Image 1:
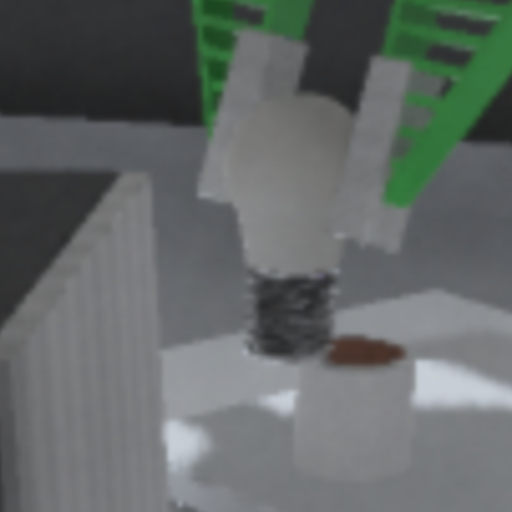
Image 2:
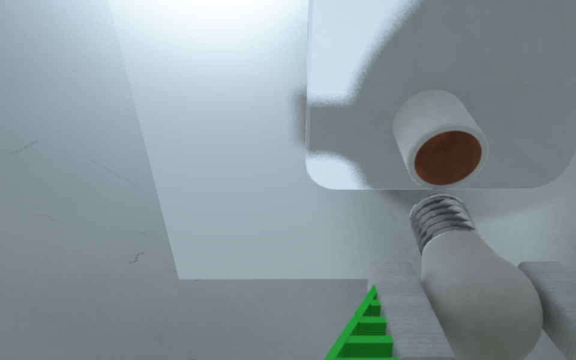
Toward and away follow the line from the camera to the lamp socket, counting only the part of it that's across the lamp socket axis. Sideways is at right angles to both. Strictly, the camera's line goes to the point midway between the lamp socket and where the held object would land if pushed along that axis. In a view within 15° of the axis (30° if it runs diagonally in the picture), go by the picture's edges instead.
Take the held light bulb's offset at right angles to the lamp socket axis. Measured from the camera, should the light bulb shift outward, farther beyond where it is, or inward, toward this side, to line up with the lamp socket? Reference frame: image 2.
Inward
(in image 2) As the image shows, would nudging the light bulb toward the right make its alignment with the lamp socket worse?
No
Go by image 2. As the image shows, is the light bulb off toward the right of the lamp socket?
No
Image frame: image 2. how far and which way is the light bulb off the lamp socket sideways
7.5 mm left
